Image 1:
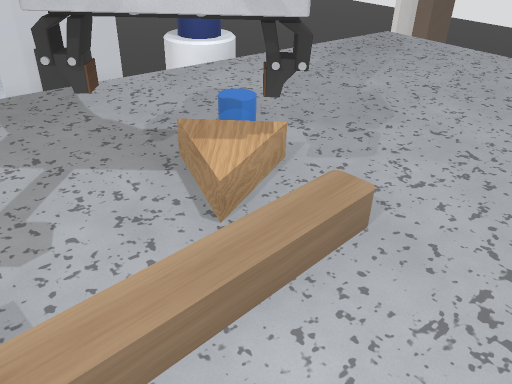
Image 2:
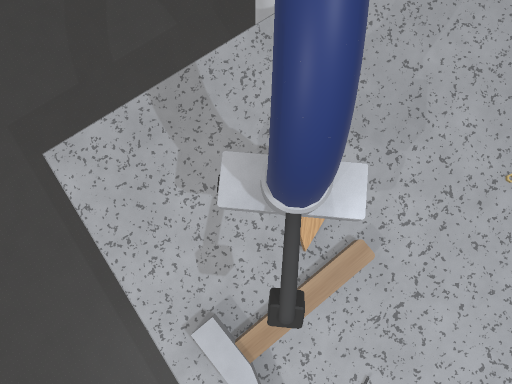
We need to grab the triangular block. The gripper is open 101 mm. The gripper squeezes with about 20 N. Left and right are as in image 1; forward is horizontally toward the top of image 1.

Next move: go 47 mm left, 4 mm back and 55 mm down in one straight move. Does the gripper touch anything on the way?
Yes.
